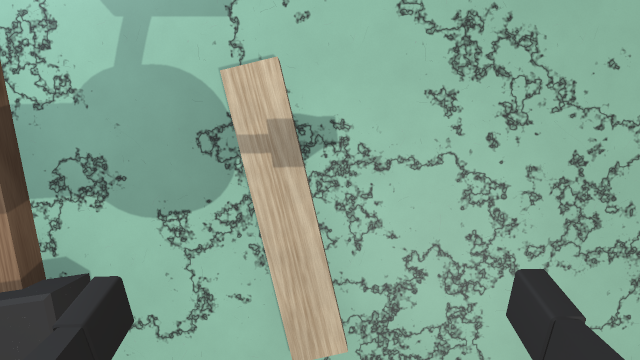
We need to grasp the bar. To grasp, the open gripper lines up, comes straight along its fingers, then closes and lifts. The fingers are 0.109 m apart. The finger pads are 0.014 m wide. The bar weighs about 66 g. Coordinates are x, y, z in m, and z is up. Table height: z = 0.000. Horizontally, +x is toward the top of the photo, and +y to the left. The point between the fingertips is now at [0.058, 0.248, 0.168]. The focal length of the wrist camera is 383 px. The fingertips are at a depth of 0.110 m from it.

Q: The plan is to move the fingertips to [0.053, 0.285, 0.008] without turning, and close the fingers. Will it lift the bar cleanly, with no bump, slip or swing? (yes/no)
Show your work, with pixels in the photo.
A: Open fingertips: [192, 219] and [346, 216]
Their height above the table: 0.008 m
Way in: clear.
The fingers overlap it by 0.007 m from their tips.
Width at the pads: 0.042 m
Once gripped, the pads press on it about 10° from head-on.
Weight: about 66 g
Center of mass: [286, 213]
The pads can hold that.
Answer: yes
